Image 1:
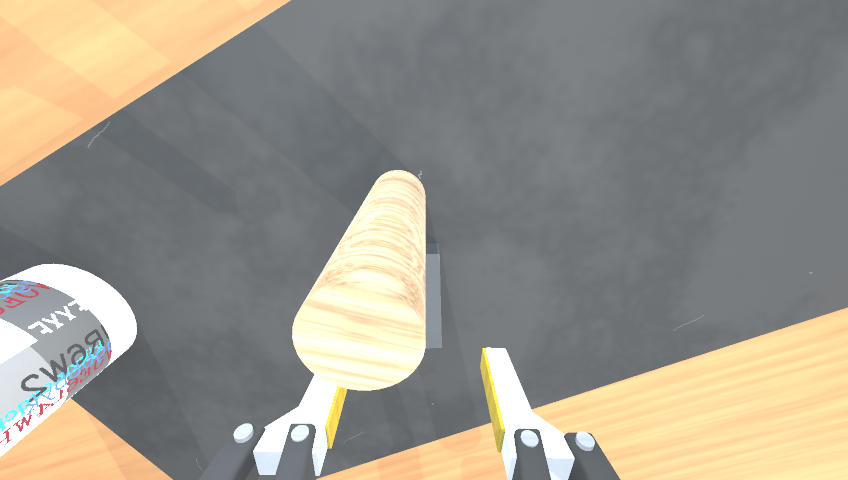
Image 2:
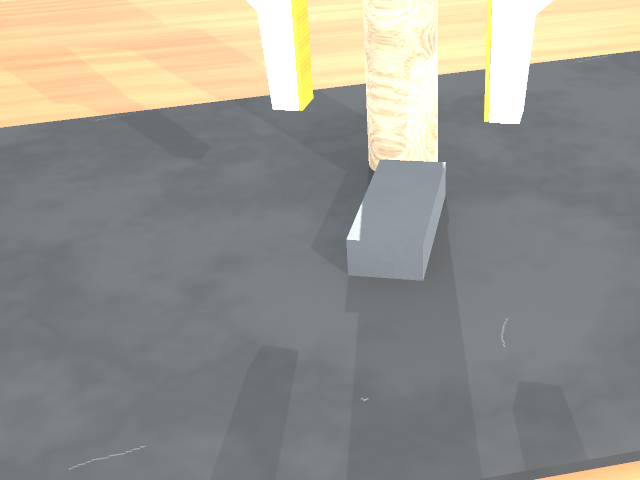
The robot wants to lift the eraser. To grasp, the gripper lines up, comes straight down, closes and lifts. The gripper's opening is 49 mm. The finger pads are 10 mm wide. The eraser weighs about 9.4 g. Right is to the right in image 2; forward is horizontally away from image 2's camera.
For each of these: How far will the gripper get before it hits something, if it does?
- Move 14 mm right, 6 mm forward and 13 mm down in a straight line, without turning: All the way
